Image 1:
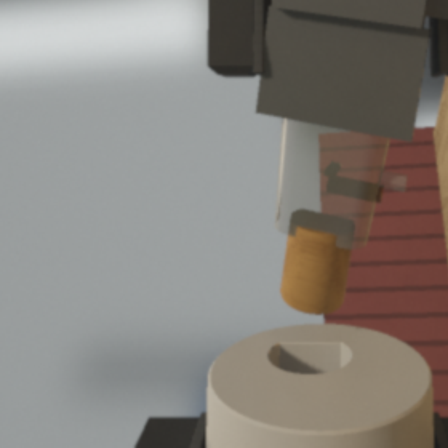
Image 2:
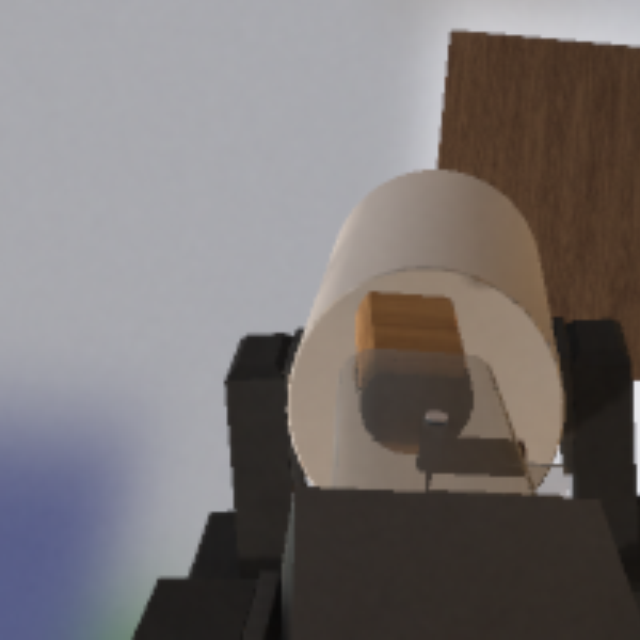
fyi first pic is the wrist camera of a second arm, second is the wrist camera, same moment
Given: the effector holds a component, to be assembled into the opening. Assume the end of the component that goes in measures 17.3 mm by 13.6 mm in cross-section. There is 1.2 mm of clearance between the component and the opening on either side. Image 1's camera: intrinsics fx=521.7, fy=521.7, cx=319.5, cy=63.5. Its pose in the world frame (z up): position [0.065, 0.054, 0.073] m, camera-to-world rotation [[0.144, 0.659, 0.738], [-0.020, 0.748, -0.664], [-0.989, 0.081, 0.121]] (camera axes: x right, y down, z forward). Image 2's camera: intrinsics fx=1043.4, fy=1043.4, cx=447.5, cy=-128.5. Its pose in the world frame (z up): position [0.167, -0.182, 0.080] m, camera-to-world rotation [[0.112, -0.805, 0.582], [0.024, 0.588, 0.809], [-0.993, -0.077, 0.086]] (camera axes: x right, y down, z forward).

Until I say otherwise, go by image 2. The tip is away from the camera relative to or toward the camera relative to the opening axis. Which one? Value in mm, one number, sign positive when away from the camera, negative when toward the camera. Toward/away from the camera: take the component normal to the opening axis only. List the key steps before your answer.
Image 2: tip at [404, 318], opening at [410, 371]
Image 1: tip at [311, 296], opening at [309, 353]
Let g be the gap along the axis, d the offset away from image 2's camera, and s the offset to the right in image 2
s ≈ -2.0 mm
In image 2 it looks -8.1 mm out along the axis: 0.43 g + 0.9 d + 0.01 s = -8.1
In image 1 it looks 13.4 mm out along the axis: 0.92 g - 0.39 d - 0.08 s = 13.4
Solving: g = 8.8 mm, d = -13.2 mm
=> -13.2
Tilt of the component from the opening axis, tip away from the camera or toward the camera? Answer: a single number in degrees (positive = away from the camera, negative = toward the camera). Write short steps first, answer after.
Tip at [404, 318]
50 mm back along its center line: [441, 561]
If it were straight, that would be at [381, 490]
The difference has a component of 69.9 px away from the camera
At about 8.04 px/mm, that's 69.9 / 8.04 = 8.7 mm
Its rear end leans asin(8.7 / 50) = 10° that way, so its tip points toward the camera
=> -10
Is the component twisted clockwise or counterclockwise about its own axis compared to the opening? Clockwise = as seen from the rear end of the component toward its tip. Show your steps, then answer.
Across its tip, its midline runs from [357, 315] to [451, 322]
Matched to the opening, that would run from [357, 324] to [451, 313]
So it's rolled about 12° clockwise
=> clockwise
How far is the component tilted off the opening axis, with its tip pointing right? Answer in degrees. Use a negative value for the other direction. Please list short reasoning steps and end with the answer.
Tip at [404, 318]
50 mm back along its center line: [441, 561]
If it were straight, that would be at [381, 490]
The difference has a component of 69.0 px right
At about 8.04 px/mm, that's 69.0 / 8.04 = 8.6 mm
Its rear end leans asin(8.6 / 50) = 10° that way, so its tip points left
=> -10
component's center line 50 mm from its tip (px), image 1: [338, 114]
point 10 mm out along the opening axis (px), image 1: [309, 310]
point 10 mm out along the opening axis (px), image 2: [406, 399]
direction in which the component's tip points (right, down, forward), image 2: [-0.13, -0.19, 0.97]
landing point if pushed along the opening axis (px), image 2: [407, 297]
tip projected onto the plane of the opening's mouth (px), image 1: [311, 331]
